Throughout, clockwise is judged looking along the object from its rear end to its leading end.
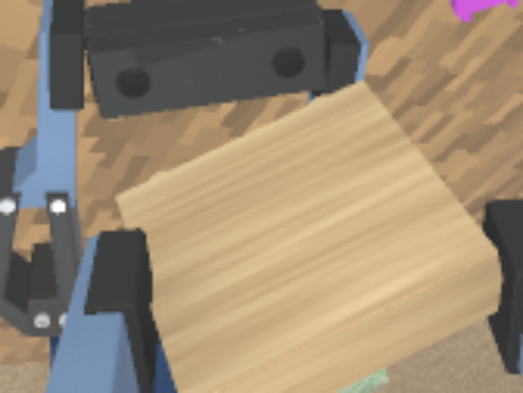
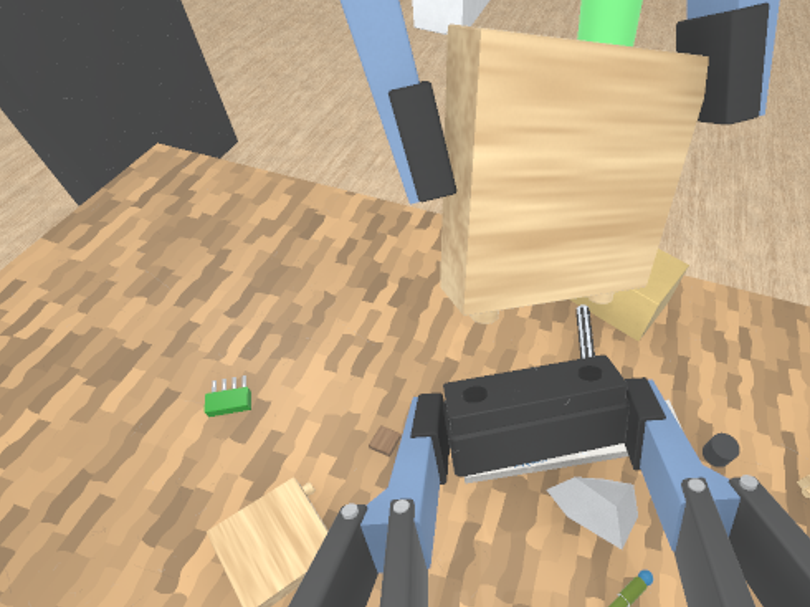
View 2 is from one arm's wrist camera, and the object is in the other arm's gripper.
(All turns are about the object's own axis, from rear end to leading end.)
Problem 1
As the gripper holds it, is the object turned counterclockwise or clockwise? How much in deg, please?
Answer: 14 deg counterclockwise

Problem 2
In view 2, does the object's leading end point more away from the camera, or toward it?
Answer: away
